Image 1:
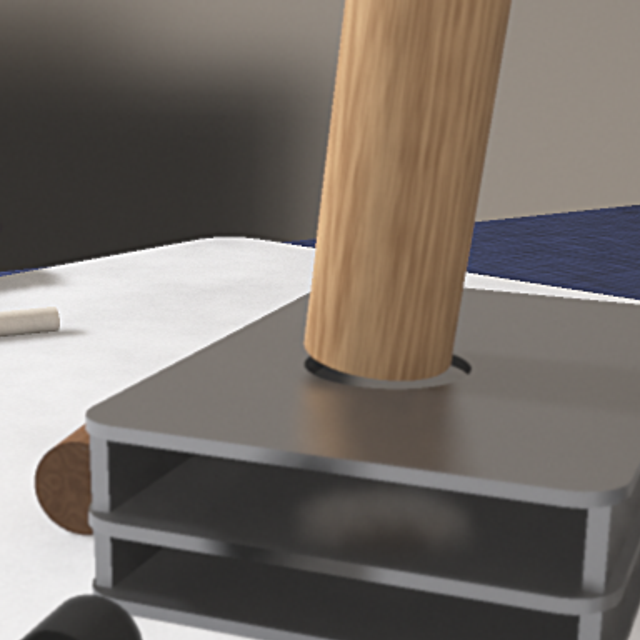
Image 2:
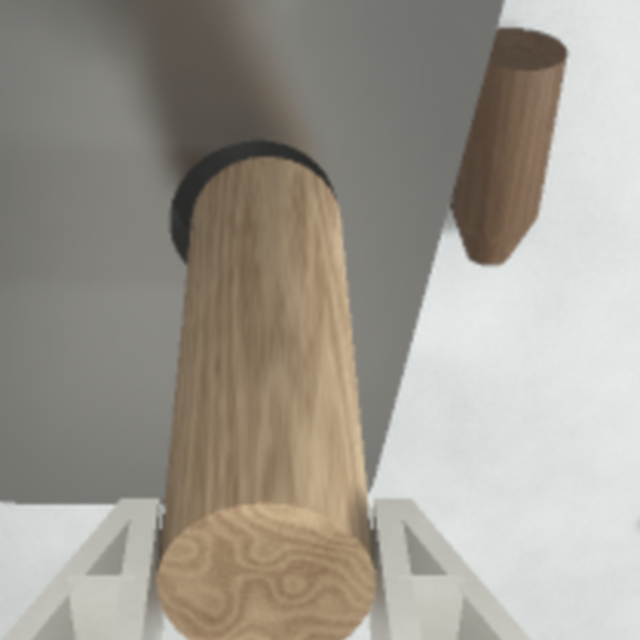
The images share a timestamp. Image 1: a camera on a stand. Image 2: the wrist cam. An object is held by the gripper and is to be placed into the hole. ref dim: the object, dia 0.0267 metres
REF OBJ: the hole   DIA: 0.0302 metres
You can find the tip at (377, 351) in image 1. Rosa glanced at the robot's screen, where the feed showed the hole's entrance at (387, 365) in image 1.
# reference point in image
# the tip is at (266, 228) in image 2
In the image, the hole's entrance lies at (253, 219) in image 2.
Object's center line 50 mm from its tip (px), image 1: (418, 72)
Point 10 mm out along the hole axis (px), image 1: (389, 310)
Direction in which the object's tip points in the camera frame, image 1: [-0.13, 0.91, 0.39]
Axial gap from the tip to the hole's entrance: 2 mm
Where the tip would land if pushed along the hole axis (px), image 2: (264, 222)
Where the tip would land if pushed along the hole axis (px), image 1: (377, 363)
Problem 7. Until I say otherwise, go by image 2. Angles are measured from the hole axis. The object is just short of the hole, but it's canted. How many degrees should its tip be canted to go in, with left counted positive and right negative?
+6°
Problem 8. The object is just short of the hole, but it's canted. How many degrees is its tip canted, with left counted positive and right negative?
-6°
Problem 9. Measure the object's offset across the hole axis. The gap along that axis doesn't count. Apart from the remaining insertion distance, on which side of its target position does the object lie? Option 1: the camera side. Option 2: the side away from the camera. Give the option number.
2
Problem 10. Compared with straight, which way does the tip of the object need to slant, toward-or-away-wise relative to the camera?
Toward the camera
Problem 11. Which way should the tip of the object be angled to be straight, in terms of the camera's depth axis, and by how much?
Toward the camera, 6°
